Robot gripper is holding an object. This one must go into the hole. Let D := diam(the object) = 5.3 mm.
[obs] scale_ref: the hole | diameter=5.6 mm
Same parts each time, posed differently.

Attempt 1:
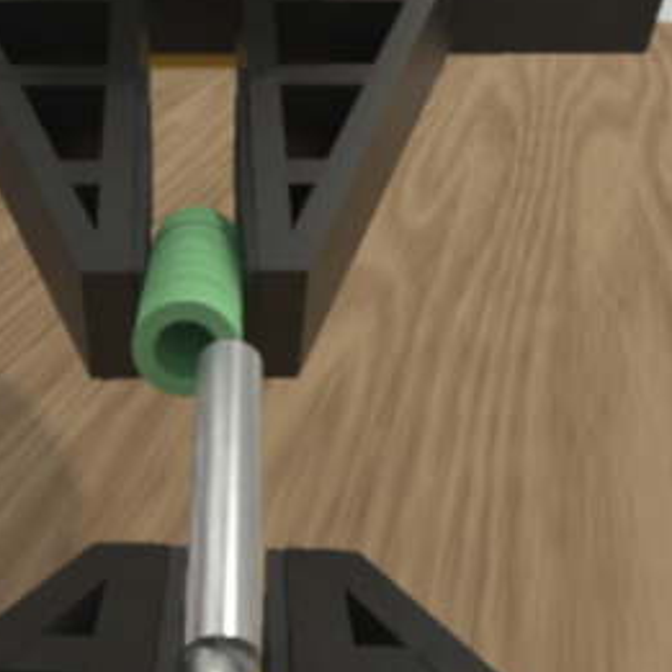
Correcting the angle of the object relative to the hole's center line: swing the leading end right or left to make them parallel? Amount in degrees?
0.9 deg right

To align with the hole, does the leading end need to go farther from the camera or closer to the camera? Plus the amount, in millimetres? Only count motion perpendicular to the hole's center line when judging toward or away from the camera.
0.4 mm closer

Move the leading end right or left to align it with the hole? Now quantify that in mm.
3.7 mm left

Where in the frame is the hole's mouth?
x=186, y=349

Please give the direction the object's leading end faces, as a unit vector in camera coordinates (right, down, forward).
[0.02, -0.55, 0.84]

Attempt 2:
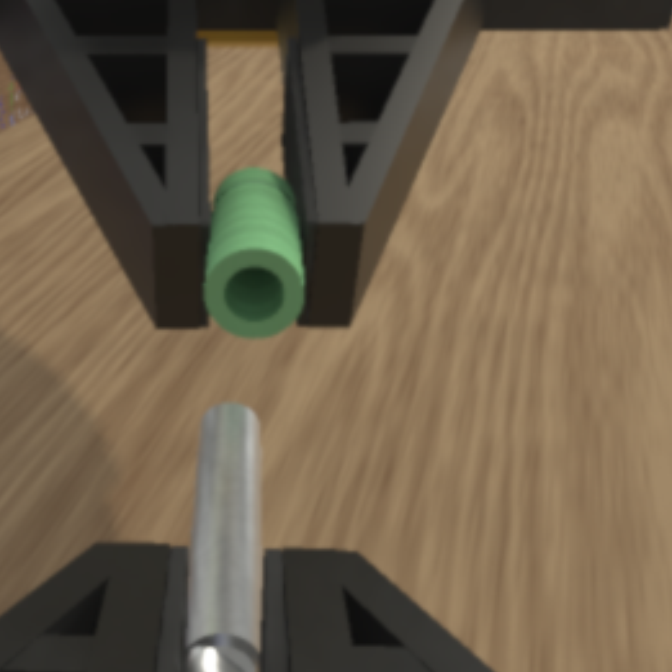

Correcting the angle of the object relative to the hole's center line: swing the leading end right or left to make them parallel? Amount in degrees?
0.0 deg

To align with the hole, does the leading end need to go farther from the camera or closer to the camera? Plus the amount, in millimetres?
8.4 mm closer

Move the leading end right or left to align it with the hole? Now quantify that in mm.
2.0 mm right

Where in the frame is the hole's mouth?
x=254, y=294

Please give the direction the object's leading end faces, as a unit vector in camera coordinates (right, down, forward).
[0.02, -0.35, 0.94]

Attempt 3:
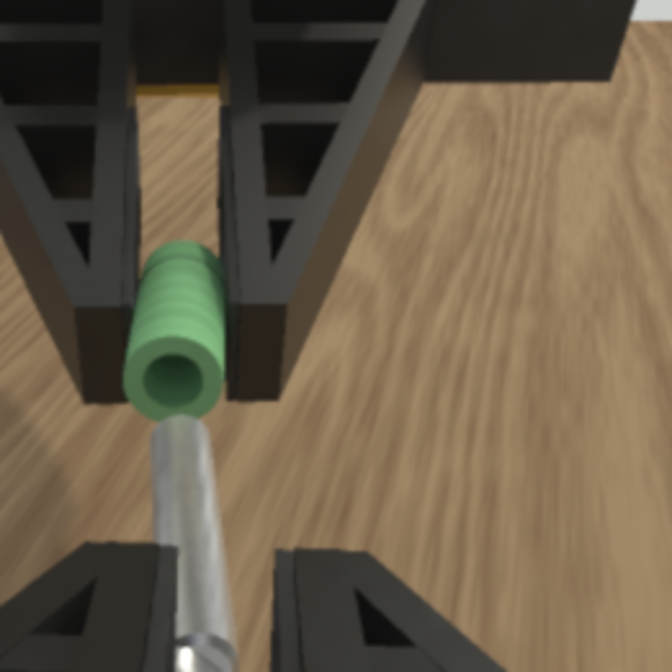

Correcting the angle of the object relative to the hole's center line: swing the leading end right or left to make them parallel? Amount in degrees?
4.6 deg right

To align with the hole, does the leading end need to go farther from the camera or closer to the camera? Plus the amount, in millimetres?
2.3 mm closer

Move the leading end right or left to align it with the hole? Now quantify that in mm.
1.1 mm left

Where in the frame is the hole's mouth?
x=173, y=381

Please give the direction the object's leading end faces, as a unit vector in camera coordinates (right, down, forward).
[-0.08, -0.31, 0.95]

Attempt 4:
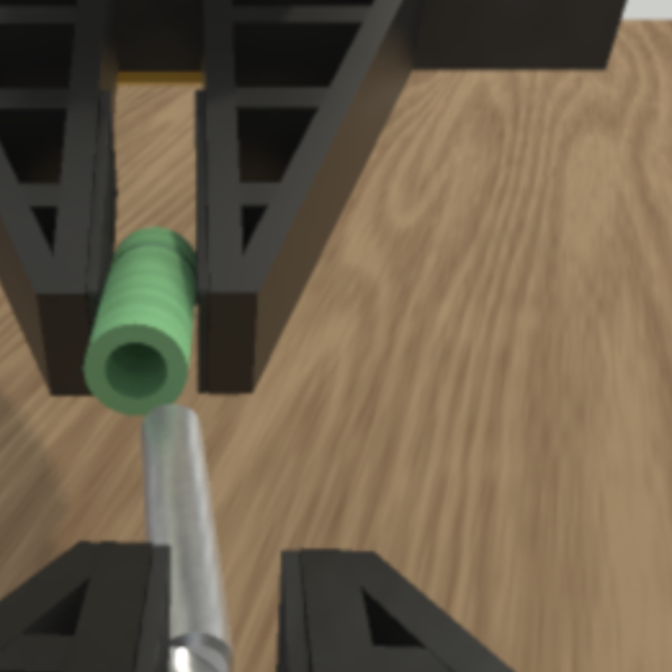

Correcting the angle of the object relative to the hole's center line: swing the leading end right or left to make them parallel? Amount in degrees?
6.4 deg right

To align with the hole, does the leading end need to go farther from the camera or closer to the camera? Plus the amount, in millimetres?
3.5 mm closer

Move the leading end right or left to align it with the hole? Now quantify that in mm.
3.7 mm left

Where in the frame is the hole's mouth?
x=136, y=370

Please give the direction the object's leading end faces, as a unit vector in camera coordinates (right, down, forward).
[-0.09, -0.35, 0.93]

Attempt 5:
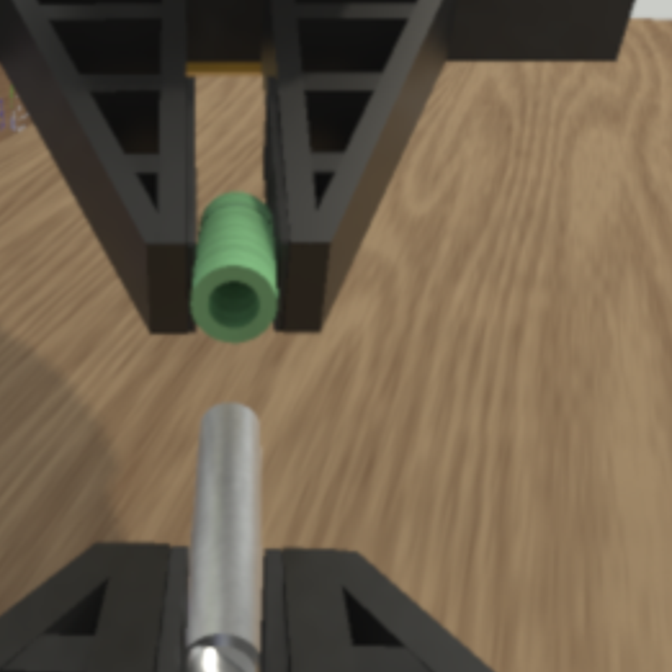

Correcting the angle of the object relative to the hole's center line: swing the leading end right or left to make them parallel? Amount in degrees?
0.0 deg

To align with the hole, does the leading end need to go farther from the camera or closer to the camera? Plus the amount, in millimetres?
0.0 mm

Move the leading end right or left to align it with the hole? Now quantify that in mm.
0.0 mm

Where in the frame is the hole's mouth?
x=233, y=304

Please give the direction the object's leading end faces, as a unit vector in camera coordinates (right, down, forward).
[0.02, -0.35, 0.94]

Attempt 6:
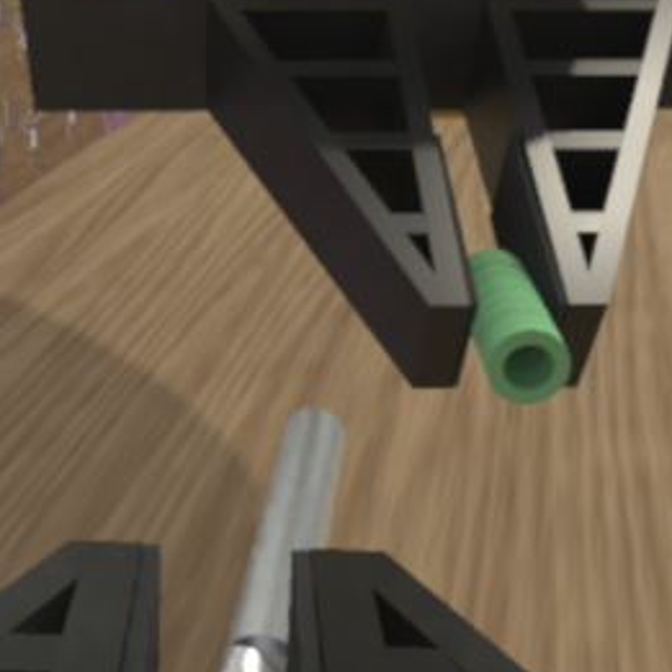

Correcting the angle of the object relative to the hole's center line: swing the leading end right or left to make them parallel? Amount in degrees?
8.8 deg left

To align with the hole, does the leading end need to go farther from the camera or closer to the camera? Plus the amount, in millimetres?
15.0 mm farther

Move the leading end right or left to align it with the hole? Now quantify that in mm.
21.4 mm right

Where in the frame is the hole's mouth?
x=528, y=367

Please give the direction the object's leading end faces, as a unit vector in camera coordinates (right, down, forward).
[0.18, -0.34, 0.92]

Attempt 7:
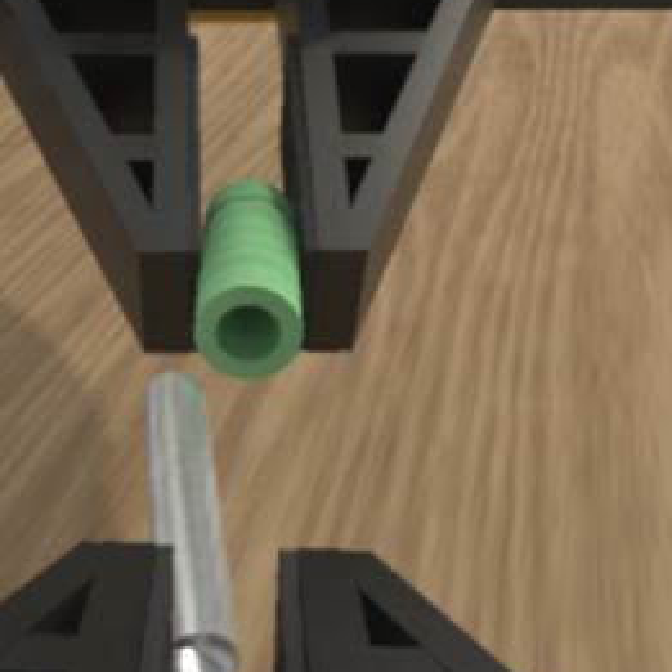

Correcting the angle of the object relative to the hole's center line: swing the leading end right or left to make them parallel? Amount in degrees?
6.8 deg right

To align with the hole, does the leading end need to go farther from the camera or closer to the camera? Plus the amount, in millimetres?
5.9 mm closer

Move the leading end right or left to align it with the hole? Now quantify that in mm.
6.0 mm right

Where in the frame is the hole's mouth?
x=248, y=333

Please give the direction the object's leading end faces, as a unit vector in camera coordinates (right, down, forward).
[-0.10, -0.45, 0.89]
